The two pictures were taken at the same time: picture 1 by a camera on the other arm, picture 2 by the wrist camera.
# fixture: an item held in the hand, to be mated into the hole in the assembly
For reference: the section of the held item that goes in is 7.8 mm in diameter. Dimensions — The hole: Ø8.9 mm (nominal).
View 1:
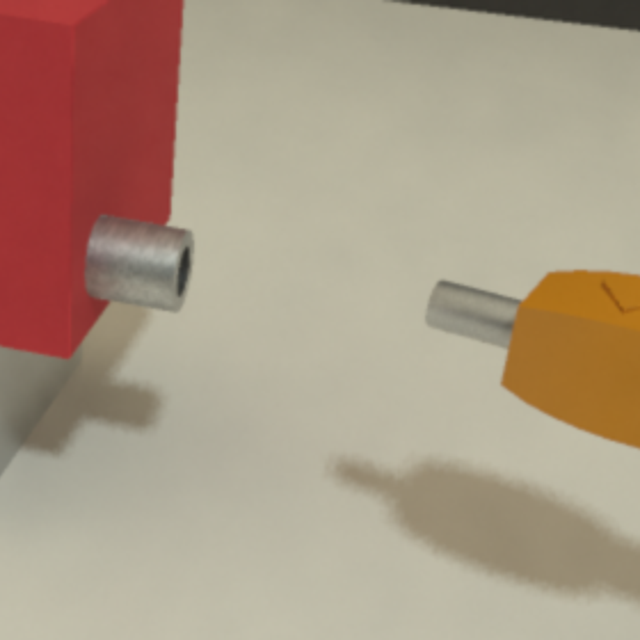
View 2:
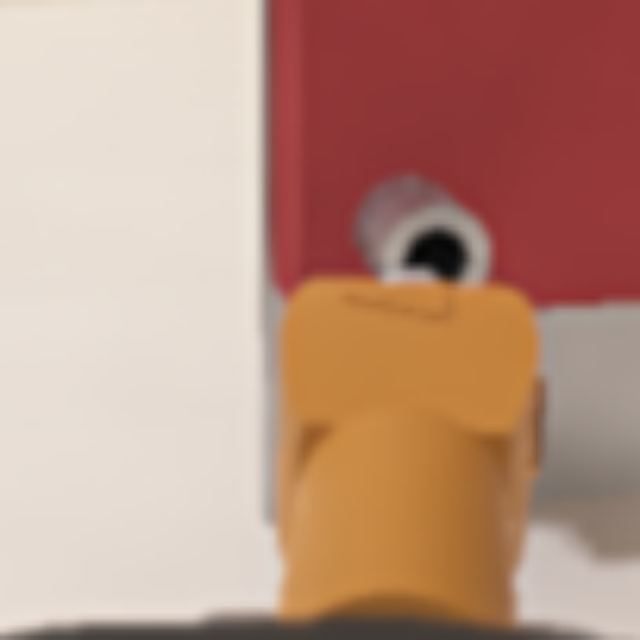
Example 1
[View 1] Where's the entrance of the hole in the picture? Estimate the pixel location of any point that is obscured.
[183, 271]

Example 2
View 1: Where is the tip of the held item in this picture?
[434, 303]

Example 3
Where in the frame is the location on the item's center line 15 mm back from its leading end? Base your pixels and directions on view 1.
[524, 327]

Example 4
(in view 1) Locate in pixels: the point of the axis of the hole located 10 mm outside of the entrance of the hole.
[237, 281]

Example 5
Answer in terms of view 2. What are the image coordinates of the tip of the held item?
[411, 302]

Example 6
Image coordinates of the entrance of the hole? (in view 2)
[436, 260]

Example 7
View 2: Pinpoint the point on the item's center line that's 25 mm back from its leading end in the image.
[407, 379]

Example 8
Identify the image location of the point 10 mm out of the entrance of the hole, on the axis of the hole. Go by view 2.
[457, 282]

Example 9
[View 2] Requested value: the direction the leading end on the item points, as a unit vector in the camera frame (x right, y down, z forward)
[0.03, -0.34, 0.94]

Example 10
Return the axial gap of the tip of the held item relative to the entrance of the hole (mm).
45.0

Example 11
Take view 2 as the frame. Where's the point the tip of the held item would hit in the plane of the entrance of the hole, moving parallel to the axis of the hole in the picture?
[322, 195]

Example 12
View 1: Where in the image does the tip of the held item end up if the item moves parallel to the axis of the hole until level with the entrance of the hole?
[163, 254]

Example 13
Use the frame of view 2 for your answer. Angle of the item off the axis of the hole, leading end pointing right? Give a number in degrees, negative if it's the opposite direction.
15

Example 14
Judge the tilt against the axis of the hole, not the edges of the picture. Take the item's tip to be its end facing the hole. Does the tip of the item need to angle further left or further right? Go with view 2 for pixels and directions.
Further left

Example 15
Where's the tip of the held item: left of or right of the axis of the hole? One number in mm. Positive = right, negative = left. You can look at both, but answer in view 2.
-15.1

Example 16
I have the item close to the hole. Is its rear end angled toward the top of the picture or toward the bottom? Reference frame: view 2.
Top

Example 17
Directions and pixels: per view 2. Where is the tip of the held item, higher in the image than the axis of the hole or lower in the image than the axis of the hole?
higher

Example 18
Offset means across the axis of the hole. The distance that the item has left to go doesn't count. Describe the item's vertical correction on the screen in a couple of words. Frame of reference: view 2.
Move it down

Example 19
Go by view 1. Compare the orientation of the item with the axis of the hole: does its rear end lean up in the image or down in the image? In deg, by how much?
5° down

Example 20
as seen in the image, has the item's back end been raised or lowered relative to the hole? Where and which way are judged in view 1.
it's been lowered.
